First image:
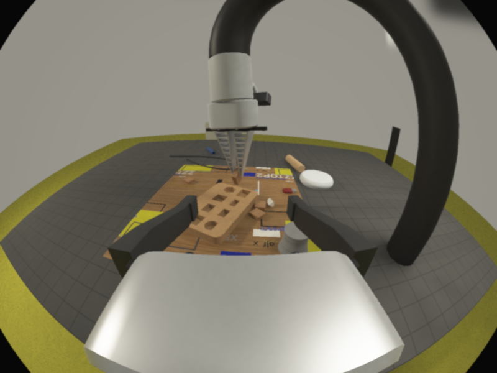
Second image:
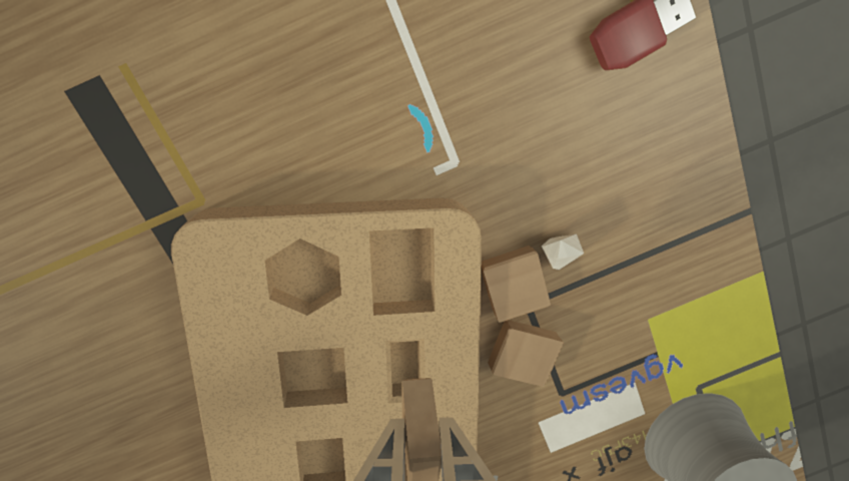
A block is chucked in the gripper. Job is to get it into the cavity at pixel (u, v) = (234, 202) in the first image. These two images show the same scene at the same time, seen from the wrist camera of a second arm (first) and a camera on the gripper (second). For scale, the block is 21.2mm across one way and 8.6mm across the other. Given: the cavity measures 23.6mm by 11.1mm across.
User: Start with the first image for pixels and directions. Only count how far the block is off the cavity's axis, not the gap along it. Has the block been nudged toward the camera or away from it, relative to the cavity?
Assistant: Away from it
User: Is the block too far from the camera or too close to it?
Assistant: Too far from the camera, by 14 mm.
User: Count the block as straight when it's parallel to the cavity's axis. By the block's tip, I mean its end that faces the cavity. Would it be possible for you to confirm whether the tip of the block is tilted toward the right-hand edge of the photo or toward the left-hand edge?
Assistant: It is tilted toward the right-hand edge.
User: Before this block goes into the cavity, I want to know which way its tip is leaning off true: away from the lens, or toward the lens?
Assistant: Away from the lens
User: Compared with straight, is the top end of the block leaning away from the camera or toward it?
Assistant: Toward
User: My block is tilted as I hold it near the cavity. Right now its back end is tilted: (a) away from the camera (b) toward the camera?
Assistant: b
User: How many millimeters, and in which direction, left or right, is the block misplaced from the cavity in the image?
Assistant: 8 mm, right
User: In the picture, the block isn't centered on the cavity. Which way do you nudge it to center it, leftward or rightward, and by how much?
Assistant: Leftward, 8 mm
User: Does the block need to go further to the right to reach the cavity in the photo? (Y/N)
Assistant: N
